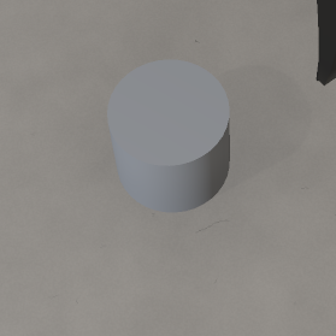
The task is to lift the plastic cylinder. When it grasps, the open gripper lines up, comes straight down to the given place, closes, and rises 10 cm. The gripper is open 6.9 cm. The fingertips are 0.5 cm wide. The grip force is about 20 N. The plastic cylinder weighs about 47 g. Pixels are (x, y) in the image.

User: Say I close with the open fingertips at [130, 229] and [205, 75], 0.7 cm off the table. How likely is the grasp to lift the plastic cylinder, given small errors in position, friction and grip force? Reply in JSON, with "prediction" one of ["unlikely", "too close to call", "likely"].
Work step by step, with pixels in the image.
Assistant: Way in: clear.
The fingers overlap it by 3.0 cm from their tips.
Width at the pads: 4.1 cm
Once gripped, the pads press on it head-on.
Weight: about 47 g
Center of mass: [170, 137], 0.2 cm horizontally from the middle of where it's gripped
The pads can hold that.
Answer: {"prediction": "likely"}
